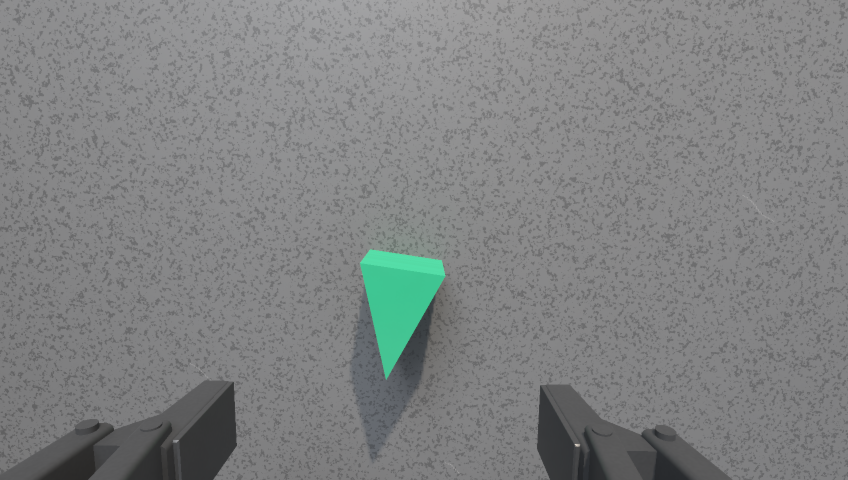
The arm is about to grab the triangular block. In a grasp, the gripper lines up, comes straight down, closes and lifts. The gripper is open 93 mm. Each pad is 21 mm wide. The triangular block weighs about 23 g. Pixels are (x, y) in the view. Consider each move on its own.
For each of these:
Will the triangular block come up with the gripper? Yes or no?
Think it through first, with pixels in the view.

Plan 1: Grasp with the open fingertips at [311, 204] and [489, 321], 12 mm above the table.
Way in: clear.
The fingers overlap it by 22 mm from their tips.
Width at the pads: 31 mm
Once gripped, the pads press on it head-on.
Weight: about 23 g
Center of mass: [399, 296], 11 mm horizontally from the middle of where it's gripped
The pads can hold that.
Answer: Yes

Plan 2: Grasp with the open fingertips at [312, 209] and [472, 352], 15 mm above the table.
Way in: clear.
The fingers overlap it by 19 mm from their tips.
Width at the pads: 34 mm
Once gripped, the pads press on it about 5° from head-on.
Weight: about 23 g
Center of mass: [399, 296], 5 mm horizontally from the middle of where it's gripped
The pads can hold that.
Answer: Yes
